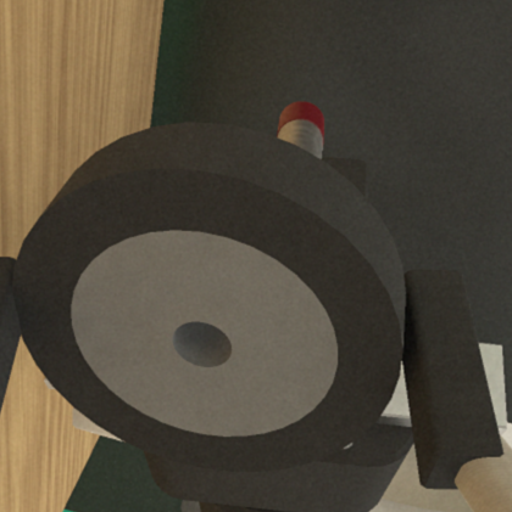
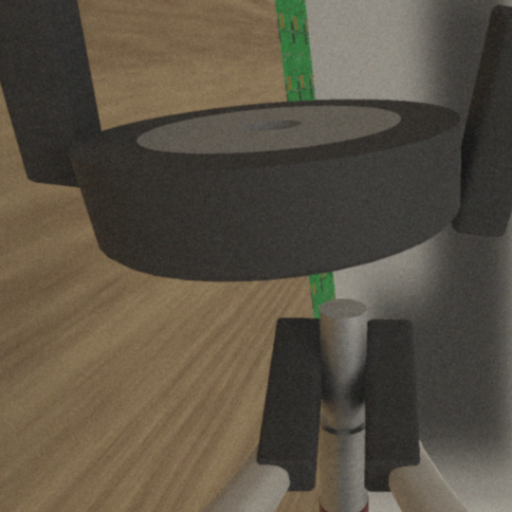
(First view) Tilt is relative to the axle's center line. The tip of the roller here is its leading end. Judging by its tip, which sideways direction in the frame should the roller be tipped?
Left

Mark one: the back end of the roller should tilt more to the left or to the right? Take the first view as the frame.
right

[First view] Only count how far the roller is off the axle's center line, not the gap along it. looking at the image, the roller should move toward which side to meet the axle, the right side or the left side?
the right side

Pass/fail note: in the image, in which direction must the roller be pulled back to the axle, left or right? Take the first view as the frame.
Right

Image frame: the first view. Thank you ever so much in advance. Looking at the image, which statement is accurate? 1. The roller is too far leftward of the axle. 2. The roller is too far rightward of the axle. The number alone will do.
1

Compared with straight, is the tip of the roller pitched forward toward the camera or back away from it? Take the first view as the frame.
The tip is pitched forward toward the camera.

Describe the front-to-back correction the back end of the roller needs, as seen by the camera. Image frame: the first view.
Leaning toward the camera

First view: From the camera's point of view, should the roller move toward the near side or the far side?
Toward the far side.

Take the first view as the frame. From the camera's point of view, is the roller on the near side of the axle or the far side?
The near side.

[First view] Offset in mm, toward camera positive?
1 mm
